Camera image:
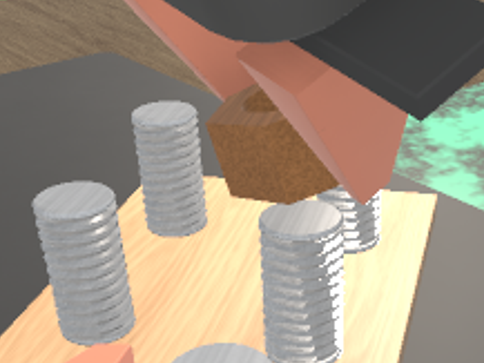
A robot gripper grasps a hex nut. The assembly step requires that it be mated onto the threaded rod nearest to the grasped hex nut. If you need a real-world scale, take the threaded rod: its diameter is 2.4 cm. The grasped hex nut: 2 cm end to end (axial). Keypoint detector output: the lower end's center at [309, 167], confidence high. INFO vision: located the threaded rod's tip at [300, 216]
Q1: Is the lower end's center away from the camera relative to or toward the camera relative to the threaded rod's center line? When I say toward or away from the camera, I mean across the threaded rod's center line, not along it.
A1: Away
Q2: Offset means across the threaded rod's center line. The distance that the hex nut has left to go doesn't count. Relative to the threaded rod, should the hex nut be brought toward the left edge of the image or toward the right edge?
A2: It should be brought toward the left edge.
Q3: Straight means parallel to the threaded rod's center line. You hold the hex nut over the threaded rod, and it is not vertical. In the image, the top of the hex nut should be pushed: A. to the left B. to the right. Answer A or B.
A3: B
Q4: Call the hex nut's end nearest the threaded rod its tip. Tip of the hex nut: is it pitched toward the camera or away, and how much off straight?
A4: Toward, 2°
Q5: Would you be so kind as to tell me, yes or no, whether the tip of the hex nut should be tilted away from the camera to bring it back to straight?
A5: Yes
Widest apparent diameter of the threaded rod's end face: 80 px
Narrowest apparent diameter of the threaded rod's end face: 35 px
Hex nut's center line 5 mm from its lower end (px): [304, 150]
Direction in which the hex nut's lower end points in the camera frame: [0.27, 0.80, 0.53]
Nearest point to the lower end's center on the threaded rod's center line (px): [299, 171]
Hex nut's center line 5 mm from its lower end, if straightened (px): [309, 149]
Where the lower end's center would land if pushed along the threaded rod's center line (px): [310, 212]
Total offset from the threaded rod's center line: 3 mm
